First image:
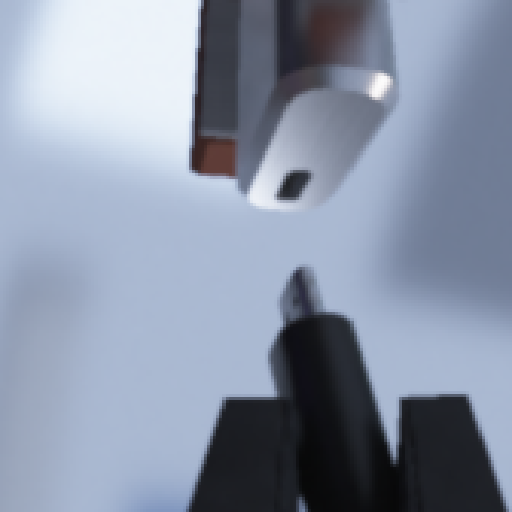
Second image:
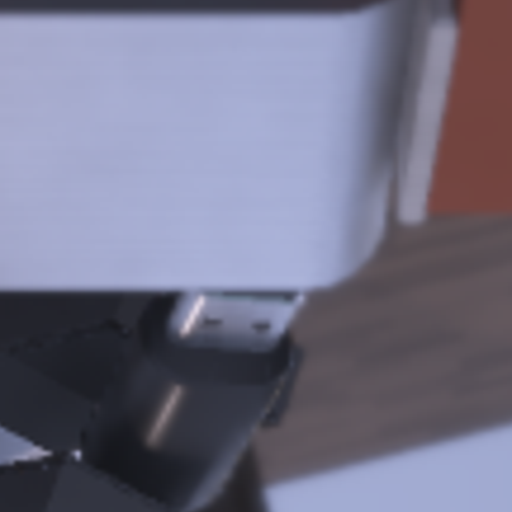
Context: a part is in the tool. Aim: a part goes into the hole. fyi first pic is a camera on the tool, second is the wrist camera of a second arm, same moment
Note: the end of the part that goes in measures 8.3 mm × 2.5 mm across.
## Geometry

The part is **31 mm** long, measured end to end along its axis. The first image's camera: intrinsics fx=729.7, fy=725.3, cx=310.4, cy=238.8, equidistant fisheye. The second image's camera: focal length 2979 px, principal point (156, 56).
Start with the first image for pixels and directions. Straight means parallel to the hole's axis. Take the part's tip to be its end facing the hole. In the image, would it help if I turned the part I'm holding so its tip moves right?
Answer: Yes

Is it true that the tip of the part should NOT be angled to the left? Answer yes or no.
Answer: yes

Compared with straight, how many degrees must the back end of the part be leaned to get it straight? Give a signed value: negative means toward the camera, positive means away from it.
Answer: +13°

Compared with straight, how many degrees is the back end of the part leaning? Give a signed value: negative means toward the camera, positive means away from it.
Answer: -13°

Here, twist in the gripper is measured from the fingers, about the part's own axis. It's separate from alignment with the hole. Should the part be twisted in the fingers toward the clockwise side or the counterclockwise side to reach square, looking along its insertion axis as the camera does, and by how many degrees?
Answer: the counterclockwise side, 20 degrees
